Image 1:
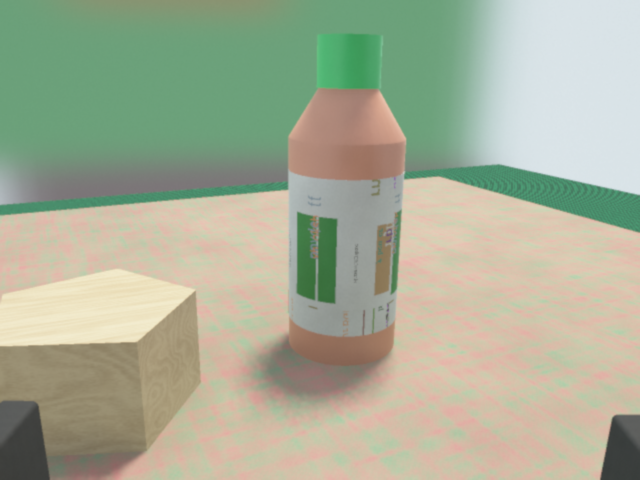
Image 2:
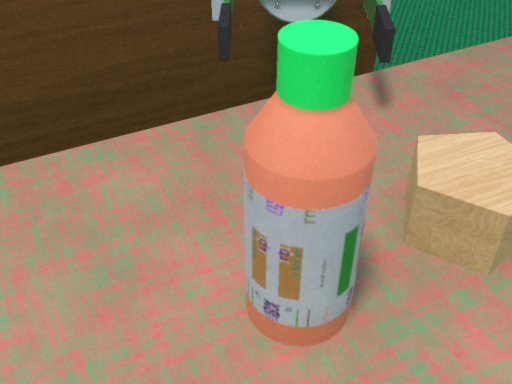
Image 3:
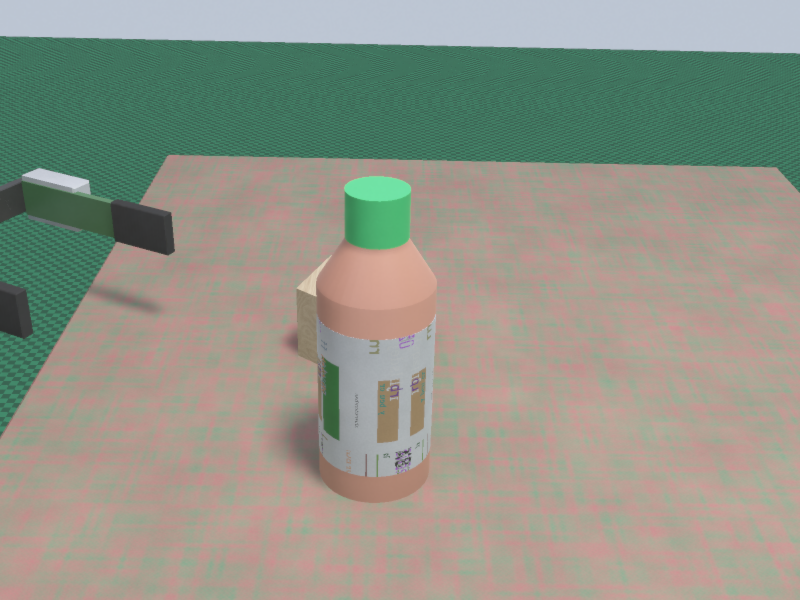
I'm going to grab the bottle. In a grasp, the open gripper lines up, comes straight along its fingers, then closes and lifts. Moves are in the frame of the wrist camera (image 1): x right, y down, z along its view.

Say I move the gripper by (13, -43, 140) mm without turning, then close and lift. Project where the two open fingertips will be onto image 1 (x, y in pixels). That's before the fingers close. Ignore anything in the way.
(232, 234) and (468, 238)

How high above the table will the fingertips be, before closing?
61 mm

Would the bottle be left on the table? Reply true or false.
true

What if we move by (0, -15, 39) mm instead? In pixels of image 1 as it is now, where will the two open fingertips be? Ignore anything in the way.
(121, 341) and (523, 349)

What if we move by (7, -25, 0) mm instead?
(84, 322) and (636, 334)
